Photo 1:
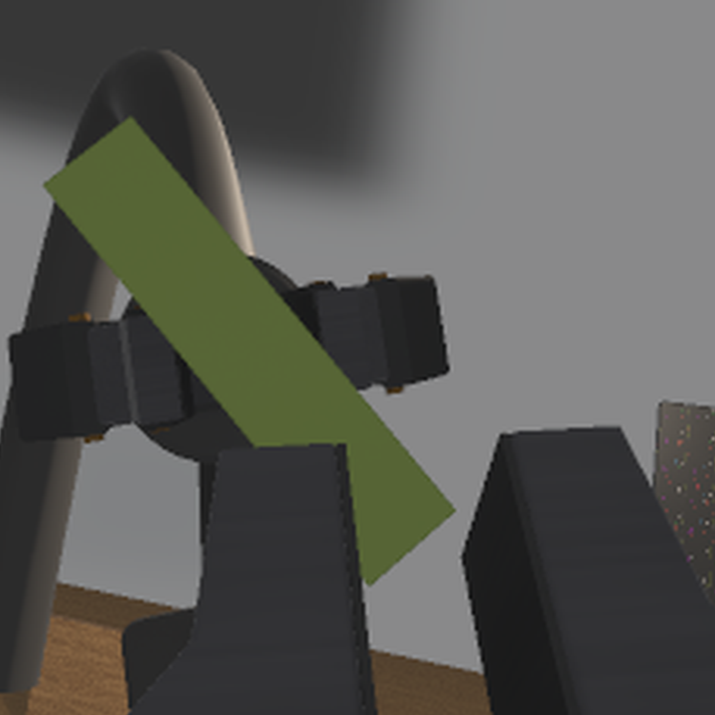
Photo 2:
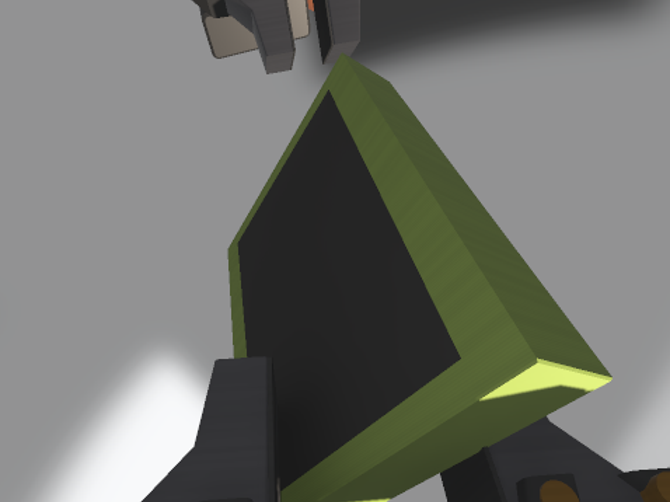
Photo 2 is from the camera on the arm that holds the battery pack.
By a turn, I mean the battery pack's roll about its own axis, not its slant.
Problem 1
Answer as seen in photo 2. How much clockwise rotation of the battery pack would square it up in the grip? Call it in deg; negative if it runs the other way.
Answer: -31.0
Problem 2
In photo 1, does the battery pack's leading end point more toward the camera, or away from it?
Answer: Toward
